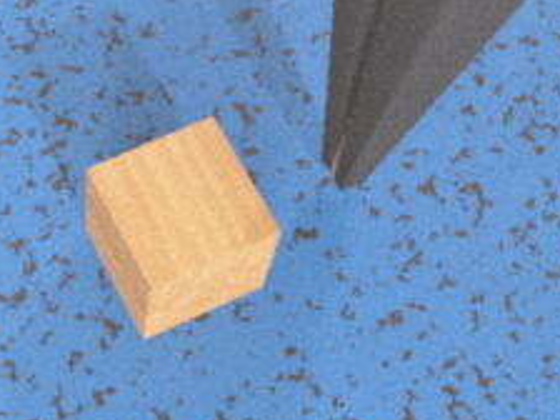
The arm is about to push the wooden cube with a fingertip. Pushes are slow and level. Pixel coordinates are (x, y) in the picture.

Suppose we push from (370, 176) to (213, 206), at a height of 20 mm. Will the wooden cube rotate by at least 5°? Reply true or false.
false
